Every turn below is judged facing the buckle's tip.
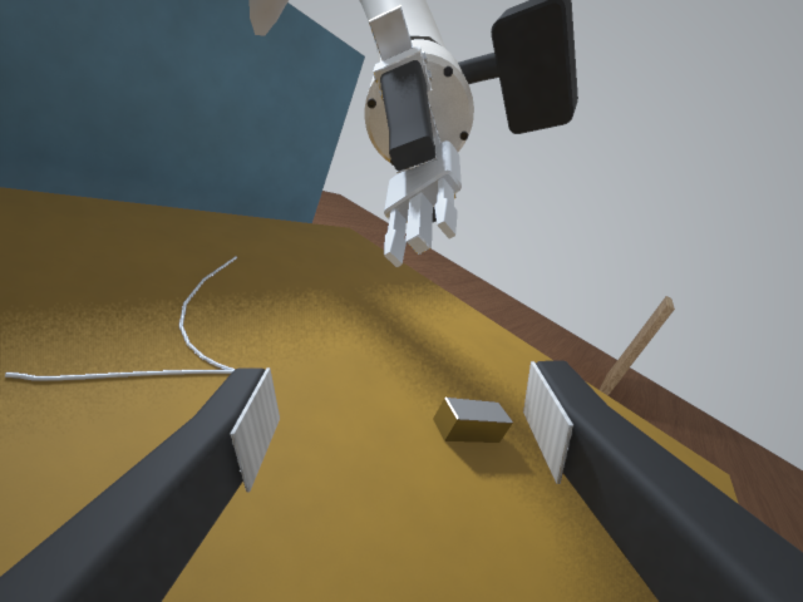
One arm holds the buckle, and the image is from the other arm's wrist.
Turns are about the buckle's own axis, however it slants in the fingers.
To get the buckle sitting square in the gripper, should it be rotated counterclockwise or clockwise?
Clockwise
